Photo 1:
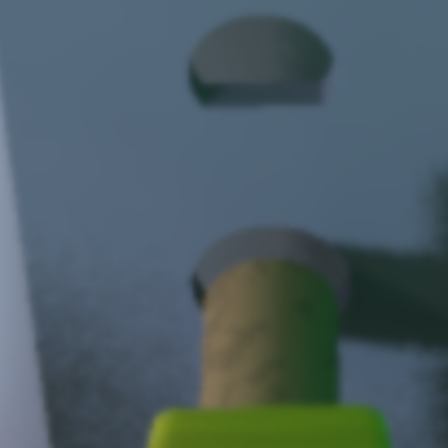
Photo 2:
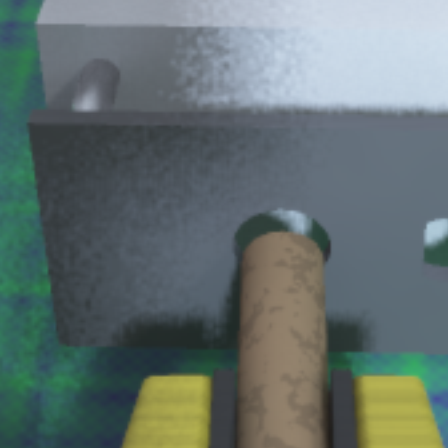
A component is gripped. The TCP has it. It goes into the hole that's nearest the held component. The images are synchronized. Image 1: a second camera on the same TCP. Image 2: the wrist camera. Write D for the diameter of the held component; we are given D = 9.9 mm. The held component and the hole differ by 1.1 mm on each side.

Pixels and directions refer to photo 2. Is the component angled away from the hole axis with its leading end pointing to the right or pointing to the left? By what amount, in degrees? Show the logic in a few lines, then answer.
Leading end at (282, 254)
20 mm back along its center line: (282, 380)
If it were straight, that would be at (277, 380)
The difference has a component of 5.4 px to the right
At about 9.13 px/mm, that's 5.4 / 9.13 = 0.6 mm
Its back end leans asin(0.6 / 20) = 2° that way, so its leading end points to the left
Answer: 2° left

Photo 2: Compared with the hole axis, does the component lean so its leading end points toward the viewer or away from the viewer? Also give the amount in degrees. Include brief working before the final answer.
Leading end at (282, 254)
20 mm back along its center line: (282, 380)
If it were straight, that would be at (277, 380)
The difference has a component of 0.2 px toward the viewer
At about 6.23 px/mm, that's 0.2 / 6.23 = 0.0 mm
Its back end leans asin(0.0 / 20) = 0° that way
Answer: 0°
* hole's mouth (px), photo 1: (271, 284)
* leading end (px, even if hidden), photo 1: (270, 295)
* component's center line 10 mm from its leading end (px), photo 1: (270, 392)
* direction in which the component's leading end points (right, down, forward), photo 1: [0.00, -0.57, 0.82]
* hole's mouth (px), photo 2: (281, 247)
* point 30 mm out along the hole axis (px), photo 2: (273, 445)
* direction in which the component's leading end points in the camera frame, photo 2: [0.00, -0.57, 0.82]
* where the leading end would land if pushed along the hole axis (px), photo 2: (283, 246)
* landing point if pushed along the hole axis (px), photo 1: (271, 283)
